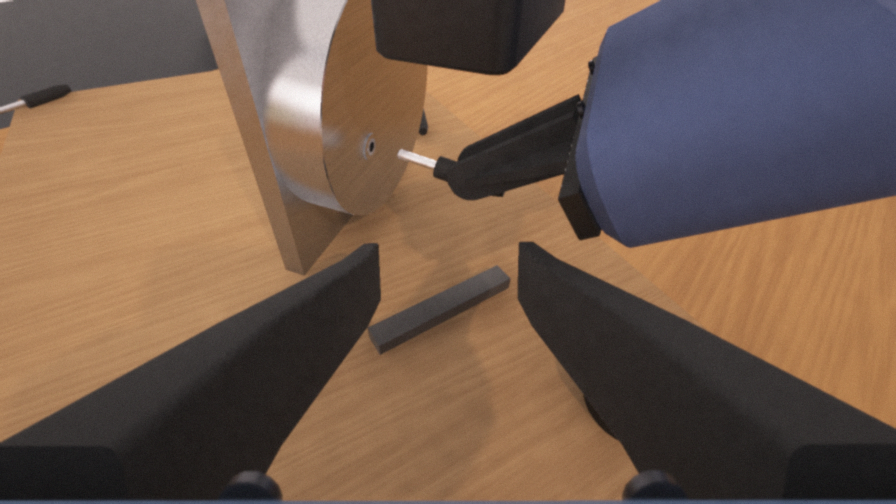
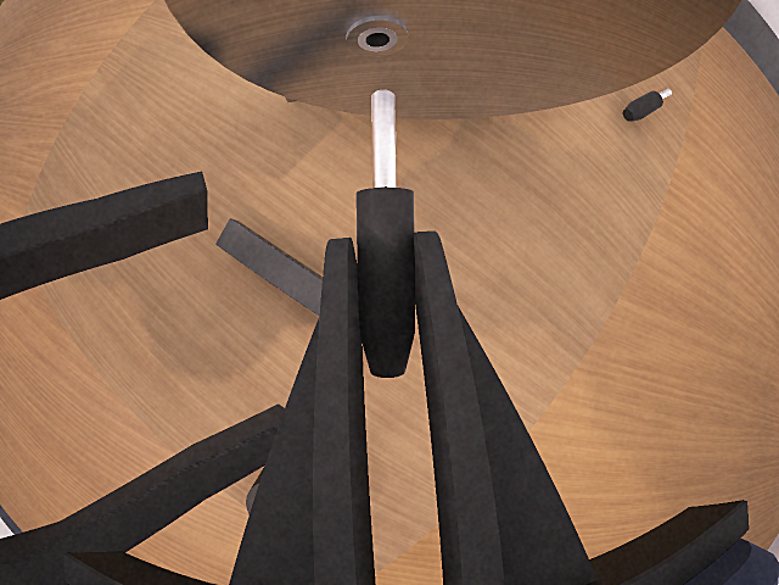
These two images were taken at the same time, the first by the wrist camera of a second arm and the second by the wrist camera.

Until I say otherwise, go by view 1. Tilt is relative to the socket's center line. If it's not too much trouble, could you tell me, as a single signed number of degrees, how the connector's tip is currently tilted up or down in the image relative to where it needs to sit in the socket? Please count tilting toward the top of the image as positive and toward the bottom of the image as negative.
+5.4°
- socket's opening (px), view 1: (371, 146)
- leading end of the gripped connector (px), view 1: (399, 153)
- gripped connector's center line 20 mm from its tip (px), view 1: (442, 168)
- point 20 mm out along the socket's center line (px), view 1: (414, 157)
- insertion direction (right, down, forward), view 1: [-0.94, -0.26, 0.21]
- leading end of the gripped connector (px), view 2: (383, 93)
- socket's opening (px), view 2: (377, 39)
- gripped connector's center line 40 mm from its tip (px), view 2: (387, 327)
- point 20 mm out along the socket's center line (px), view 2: (386, 129)
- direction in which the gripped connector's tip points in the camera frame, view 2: [-0.02, -0.99, -0.13]
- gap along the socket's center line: 12.8 mm
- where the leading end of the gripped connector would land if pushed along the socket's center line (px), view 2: (377, 39)
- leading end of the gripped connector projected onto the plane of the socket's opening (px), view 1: (371, 146)
